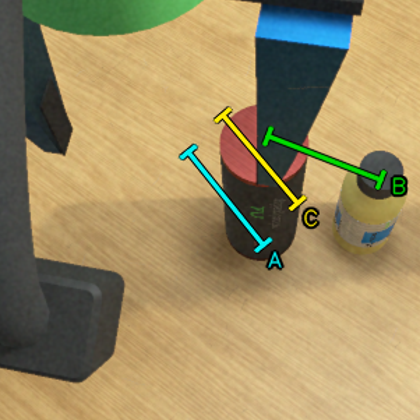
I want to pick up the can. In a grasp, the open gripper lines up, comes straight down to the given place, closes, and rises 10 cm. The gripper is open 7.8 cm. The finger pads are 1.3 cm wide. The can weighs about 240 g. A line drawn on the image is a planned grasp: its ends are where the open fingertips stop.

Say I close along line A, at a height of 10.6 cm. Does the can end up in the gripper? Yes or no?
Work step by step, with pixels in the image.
Open fingertips: [188, 152] and [263, 245]
Way in: clear.
The fingers overlap it by 2.8 cm from their tips.
They only catch its edge, so the first finger pushes it aside.
Answer: No
